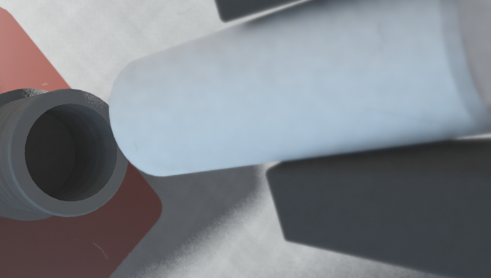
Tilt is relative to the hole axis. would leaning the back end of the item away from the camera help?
no
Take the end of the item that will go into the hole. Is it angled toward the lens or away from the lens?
Toward the lens
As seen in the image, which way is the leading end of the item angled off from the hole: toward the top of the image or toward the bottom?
bottom
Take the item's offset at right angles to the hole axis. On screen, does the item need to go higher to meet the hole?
No
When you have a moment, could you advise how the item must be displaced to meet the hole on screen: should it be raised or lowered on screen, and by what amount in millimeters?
Lowered, 4 mm
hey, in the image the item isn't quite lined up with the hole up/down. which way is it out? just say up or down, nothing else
up
